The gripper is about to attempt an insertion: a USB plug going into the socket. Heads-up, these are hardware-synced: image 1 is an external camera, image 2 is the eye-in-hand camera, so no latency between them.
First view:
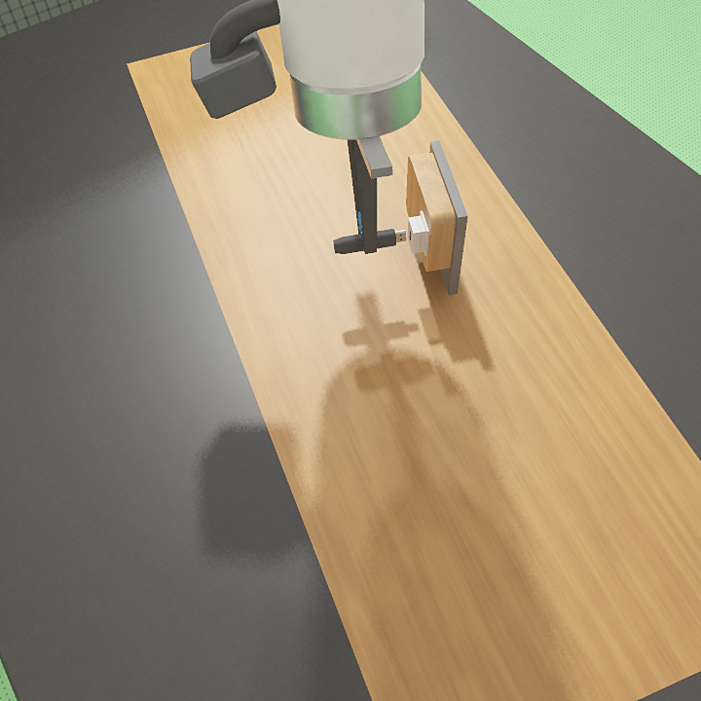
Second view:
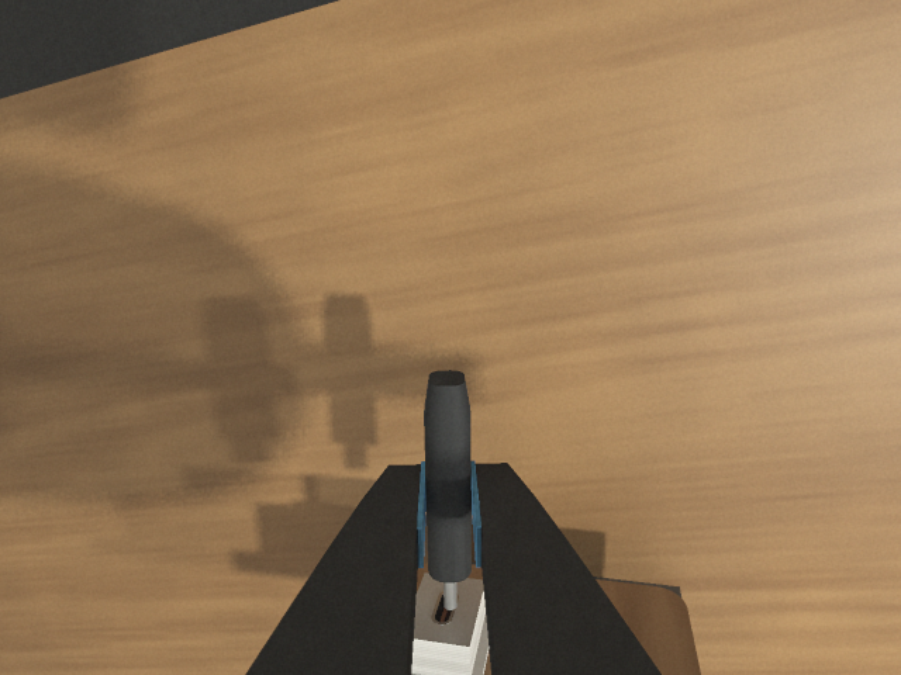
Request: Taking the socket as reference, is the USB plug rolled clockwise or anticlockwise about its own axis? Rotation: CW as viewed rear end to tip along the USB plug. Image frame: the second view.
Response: anticlockwise
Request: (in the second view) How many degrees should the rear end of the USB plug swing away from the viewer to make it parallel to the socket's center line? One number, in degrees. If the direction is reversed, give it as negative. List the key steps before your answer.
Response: If it were straight, the USB plug would be seen about 51° from end-on
It's seen about 51° from end-on
Its rear end leans 51 - 51 = 0°
So: 0
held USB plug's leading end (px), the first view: (405, 235)
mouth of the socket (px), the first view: (410, 235)
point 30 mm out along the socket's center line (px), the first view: (363, 243)
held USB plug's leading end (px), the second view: (450, 596)
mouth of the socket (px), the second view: (445, 606)
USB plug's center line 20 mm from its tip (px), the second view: (448, 506)
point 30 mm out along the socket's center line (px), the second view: (442, 470)
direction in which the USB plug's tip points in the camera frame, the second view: [0.01, 0.96, 0.29]
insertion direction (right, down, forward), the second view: [0.01, 0.96, 0.29]
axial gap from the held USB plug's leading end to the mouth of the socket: 2.6 mm
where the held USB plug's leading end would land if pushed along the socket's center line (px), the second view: (450, 607)
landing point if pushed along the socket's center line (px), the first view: (409, 234)
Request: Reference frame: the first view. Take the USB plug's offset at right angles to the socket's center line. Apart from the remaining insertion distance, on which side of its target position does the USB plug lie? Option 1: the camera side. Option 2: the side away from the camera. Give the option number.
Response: 2
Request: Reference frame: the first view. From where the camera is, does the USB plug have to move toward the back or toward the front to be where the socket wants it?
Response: front
